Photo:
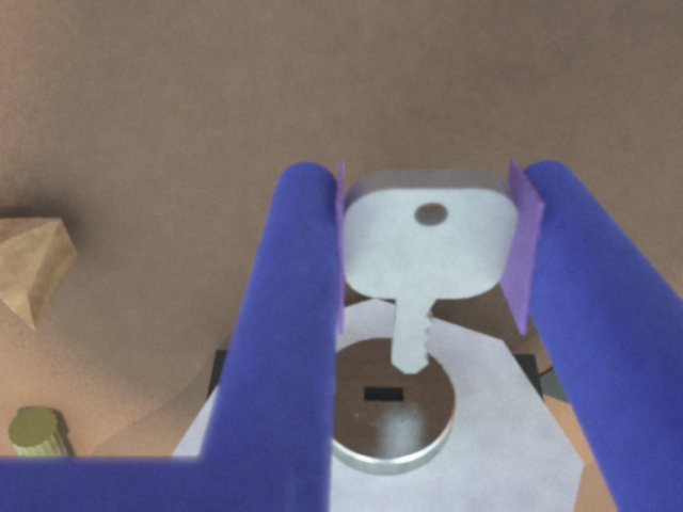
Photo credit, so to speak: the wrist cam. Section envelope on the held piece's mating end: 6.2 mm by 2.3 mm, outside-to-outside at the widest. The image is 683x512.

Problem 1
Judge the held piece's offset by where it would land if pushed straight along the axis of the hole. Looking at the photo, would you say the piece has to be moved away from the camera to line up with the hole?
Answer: No

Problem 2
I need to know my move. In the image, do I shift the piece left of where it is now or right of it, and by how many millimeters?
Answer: Left of it, 4.0 mm

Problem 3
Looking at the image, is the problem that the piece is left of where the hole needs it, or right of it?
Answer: It's right of it.

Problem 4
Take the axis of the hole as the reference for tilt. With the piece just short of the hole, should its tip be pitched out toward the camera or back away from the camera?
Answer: Out toward the camera

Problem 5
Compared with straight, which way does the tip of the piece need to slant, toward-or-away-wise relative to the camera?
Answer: Toward the camera

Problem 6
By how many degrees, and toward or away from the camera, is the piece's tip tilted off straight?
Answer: 2 degrees, away from the camera.
